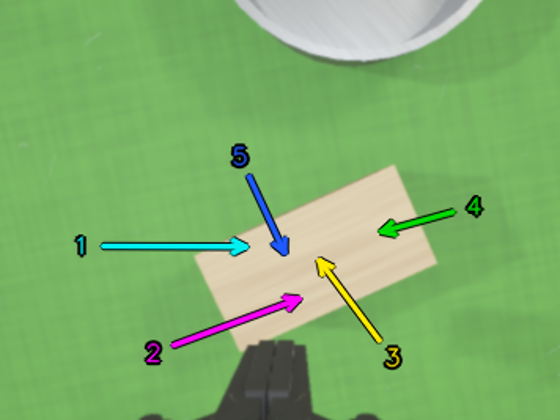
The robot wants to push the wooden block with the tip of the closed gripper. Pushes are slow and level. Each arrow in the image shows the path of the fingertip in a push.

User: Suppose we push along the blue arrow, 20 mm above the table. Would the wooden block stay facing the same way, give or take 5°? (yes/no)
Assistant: no
